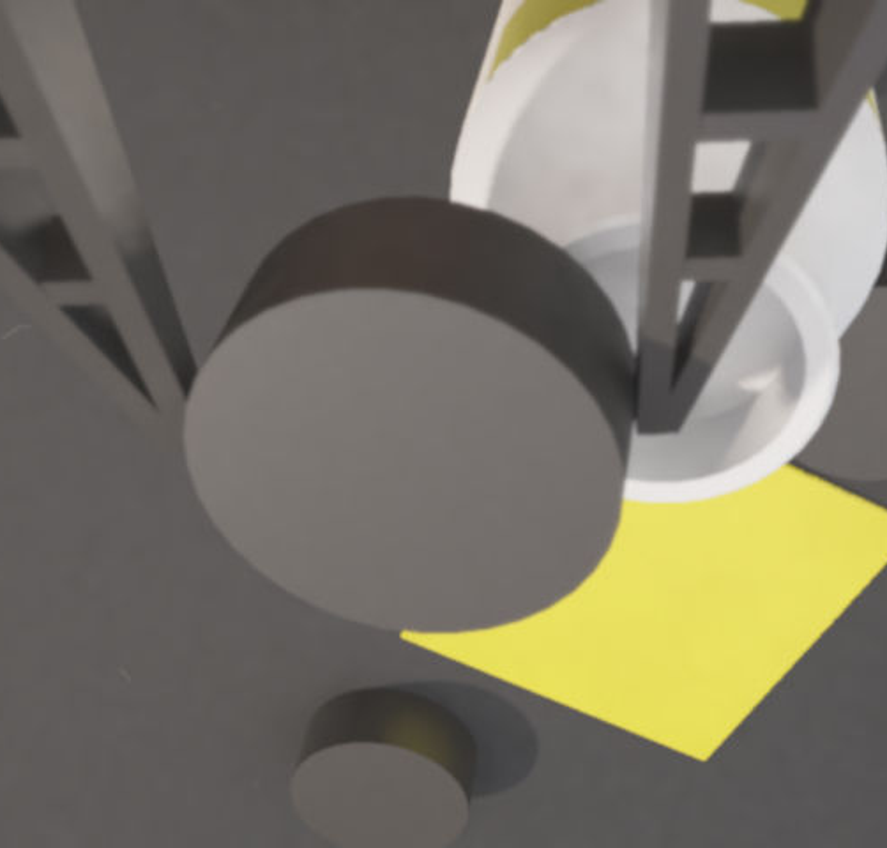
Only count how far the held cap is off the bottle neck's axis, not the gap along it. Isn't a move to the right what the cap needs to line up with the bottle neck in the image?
Yes

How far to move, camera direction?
3.9 mm toward the camera.

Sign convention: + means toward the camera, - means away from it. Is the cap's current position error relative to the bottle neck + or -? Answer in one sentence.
The error is -.

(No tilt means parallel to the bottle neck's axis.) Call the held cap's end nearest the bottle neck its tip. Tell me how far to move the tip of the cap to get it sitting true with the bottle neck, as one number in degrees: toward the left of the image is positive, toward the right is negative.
2°

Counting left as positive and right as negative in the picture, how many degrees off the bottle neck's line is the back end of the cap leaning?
2°
